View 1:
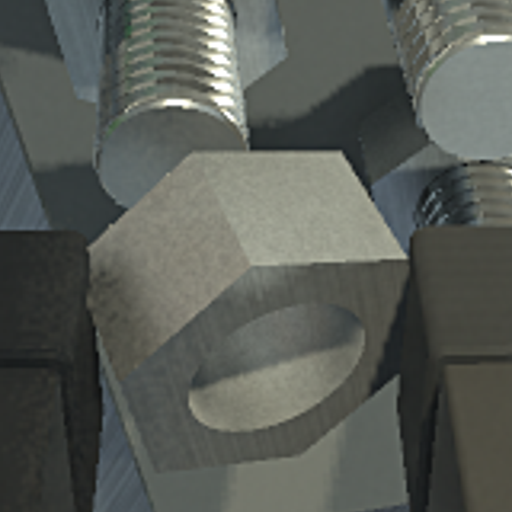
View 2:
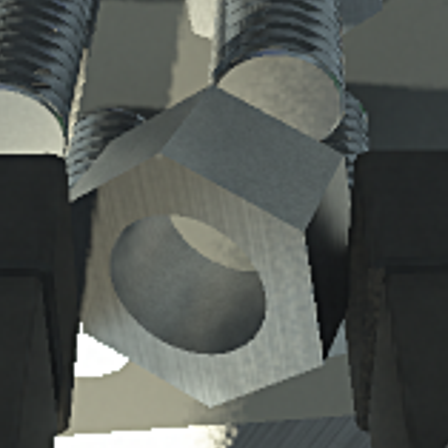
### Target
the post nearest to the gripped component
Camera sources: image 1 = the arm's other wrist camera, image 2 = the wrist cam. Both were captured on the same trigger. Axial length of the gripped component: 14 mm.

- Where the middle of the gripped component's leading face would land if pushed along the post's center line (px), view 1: (213, 153)
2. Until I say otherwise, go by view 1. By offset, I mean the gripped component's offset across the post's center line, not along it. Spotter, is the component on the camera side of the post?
Yes
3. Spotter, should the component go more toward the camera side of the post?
No
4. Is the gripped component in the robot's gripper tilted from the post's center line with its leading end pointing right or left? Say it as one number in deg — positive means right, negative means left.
-18
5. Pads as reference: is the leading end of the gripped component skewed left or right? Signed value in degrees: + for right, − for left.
-21
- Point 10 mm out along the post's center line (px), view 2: (275, 165)
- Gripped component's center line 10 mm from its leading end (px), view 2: (199, 263)
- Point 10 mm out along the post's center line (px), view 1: (174, 228)
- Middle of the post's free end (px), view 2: (276, 105)
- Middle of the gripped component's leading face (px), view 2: (234, 207)
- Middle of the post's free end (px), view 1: (172, 164)
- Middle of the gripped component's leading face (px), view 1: (220, 254)
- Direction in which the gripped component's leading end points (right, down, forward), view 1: [-0.37, -0.62, 0.69]
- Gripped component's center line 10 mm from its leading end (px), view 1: (262, 337)
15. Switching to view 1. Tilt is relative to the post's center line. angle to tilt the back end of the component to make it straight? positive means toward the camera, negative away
+9°
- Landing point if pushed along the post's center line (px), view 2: (239, 112)
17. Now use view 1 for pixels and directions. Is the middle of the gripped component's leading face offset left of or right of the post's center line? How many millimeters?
Right, 4.2 mm
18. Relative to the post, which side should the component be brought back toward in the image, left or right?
Left
